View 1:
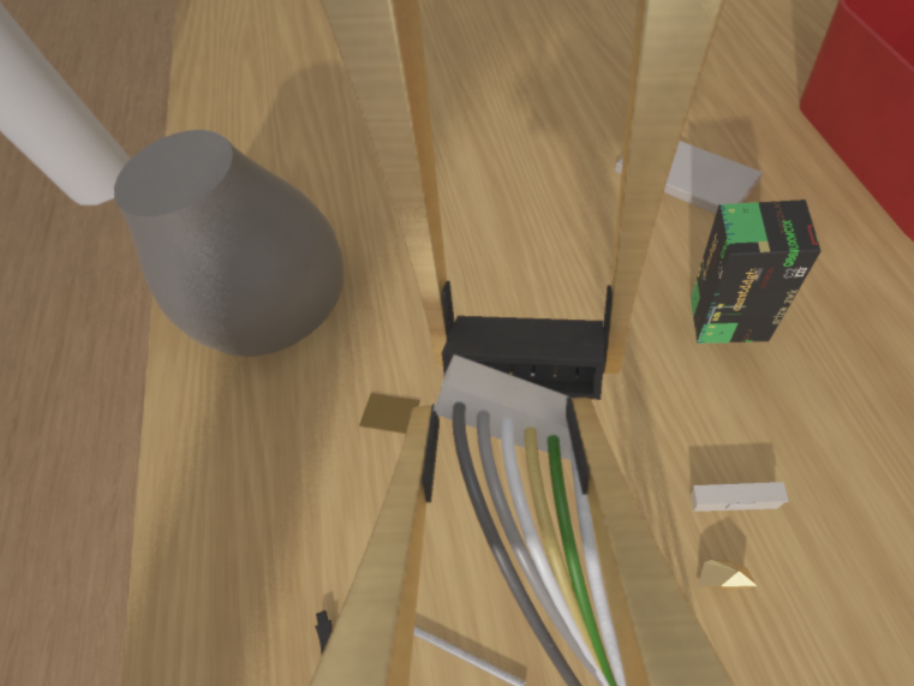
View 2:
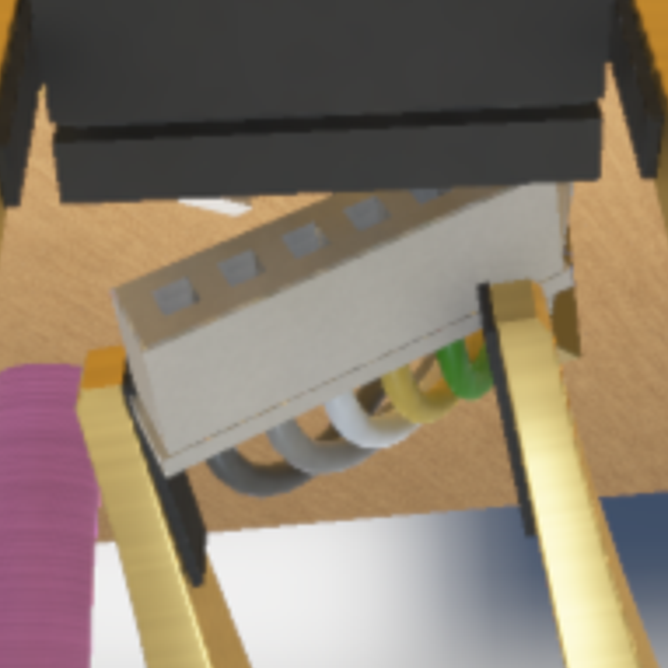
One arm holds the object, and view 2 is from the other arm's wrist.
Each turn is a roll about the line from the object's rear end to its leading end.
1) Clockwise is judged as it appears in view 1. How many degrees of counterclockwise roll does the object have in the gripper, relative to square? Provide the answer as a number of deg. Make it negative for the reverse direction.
-24.8
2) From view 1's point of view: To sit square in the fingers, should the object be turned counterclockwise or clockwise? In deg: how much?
24.8° counterclockwise
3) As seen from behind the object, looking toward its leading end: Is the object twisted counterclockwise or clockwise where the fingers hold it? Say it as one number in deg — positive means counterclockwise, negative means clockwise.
-24.8
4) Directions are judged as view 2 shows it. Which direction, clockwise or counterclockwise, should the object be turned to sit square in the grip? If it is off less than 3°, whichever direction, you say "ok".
clockwise
